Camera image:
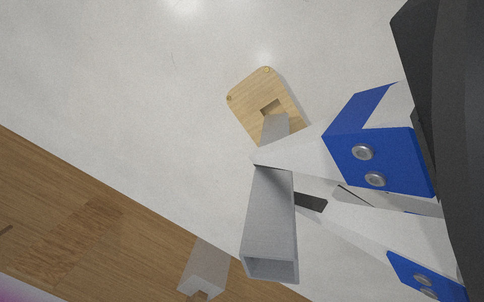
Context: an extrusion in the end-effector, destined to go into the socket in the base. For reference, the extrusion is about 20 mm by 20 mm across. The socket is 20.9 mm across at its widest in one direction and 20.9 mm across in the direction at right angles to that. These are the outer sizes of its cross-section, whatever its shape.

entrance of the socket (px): [273, 112]
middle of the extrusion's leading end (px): [277, 124]
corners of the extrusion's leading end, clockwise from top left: [264, 115], [288, 112], [289, 133], [267, 135]
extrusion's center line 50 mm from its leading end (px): [275, 159]
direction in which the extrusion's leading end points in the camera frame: [0.18, -0.58, 0.79]
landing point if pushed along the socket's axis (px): [276, 115]
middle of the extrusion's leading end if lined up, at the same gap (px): [274, 121]
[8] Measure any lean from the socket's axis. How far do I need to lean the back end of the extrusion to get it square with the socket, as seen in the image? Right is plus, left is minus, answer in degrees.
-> 4°
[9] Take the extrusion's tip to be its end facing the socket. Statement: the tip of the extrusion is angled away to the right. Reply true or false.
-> true
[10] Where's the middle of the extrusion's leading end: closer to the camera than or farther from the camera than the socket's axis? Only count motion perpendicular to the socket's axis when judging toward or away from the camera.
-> farther
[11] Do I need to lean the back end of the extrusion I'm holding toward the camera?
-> Yes.
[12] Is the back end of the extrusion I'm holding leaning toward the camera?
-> No.
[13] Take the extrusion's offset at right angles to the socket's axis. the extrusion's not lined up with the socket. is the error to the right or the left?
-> to the right
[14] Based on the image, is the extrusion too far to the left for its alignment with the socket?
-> No
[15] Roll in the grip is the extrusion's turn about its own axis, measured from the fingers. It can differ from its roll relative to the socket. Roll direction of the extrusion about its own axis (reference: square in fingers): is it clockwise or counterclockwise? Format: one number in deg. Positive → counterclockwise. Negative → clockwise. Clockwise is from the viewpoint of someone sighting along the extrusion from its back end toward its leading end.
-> -25
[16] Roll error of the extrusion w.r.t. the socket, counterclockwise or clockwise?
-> clockwise
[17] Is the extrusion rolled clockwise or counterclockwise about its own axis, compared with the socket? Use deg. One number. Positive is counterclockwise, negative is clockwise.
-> -26
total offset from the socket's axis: 3.5 mm
